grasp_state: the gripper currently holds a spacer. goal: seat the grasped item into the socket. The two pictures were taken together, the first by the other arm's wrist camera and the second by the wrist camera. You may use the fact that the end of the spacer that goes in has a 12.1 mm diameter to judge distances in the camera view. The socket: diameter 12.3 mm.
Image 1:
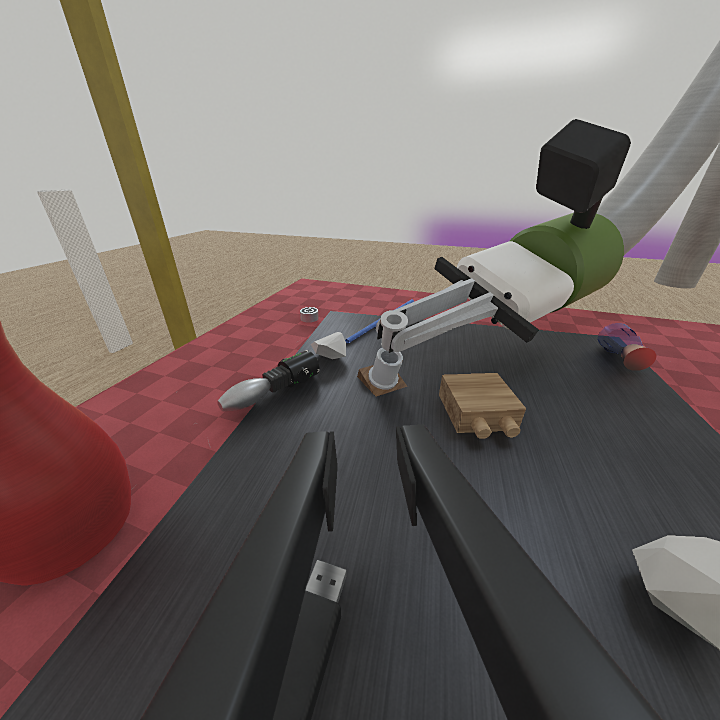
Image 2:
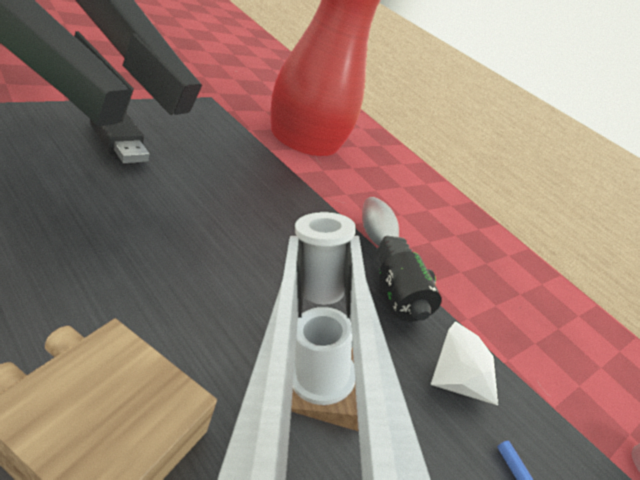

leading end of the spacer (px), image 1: x=390, y=344
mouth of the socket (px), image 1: x=390, y=355
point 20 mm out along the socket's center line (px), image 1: x=397, y=334
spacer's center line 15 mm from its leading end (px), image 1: x=392, y=328
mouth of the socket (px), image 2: x=322, y=327
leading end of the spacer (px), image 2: x=323, y=292
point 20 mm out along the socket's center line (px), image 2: x=322, y=278
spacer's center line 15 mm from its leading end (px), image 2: x=324, y=248
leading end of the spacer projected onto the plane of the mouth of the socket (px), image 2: x=323, y=320
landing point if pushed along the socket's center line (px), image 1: x=386, y=356

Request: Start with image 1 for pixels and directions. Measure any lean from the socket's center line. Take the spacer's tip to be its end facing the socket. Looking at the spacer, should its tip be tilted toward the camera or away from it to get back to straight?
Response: toward

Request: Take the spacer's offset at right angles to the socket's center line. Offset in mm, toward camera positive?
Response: 2 mm

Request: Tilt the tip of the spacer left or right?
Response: Left

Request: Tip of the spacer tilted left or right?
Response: Right

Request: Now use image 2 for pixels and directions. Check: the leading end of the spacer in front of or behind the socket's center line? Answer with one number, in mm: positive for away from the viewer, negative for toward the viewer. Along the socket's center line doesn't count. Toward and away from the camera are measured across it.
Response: 3

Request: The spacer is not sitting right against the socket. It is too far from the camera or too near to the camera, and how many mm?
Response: Too far from the camera, by 3 mm.
